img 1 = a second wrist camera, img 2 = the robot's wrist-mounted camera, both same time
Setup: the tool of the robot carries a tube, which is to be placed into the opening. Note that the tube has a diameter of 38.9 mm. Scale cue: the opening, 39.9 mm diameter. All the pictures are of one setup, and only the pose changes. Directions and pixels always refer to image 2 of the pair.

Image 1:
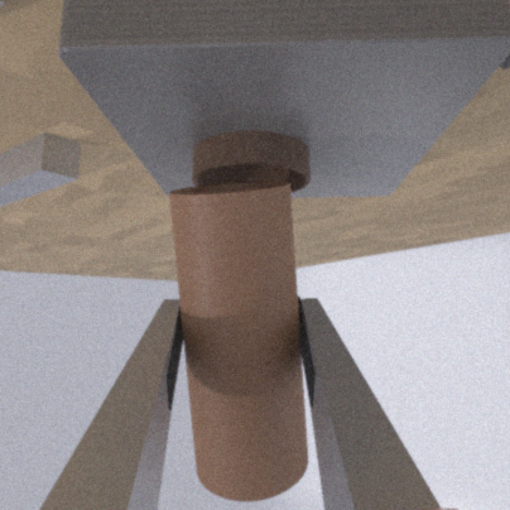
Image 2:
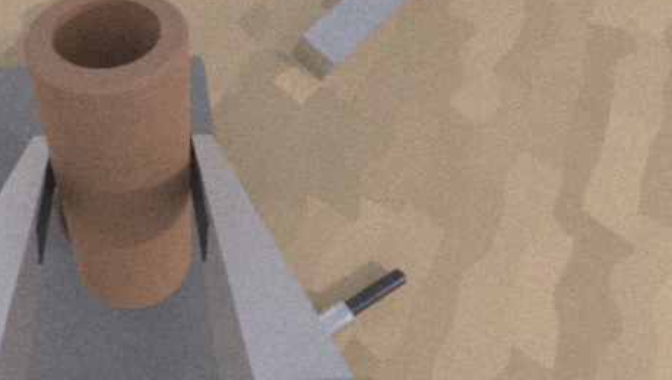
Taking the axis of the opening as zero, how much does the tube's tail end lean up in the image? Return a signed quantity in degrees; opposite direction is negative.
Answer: 21.5

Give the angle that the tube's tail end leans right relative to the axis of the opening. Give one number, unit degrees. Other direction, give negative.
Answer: -4.9

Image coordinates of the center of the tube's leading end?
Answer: (133, 250)

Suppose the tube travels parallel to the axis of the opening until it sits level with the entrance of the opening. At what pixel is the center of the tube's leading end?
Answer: (133, 254)

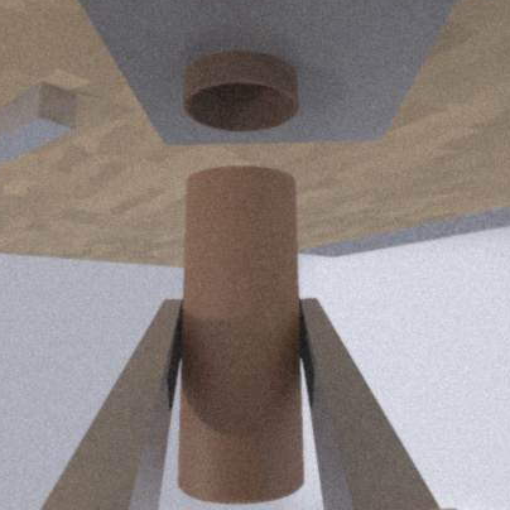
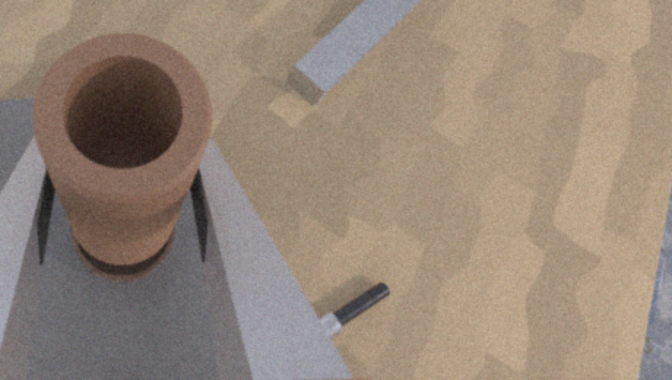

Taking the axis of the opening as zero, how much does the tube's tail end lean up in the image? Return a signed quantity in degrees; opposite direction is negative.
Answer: 0.0

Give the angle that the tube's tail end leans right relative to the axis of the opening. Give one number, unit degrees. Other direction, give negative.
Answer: 0.0

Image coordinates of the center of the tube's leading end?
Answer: (122, 207)

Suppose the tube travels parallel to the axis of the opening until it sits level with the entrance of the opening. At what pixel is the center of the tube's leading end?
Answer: (122, 222)
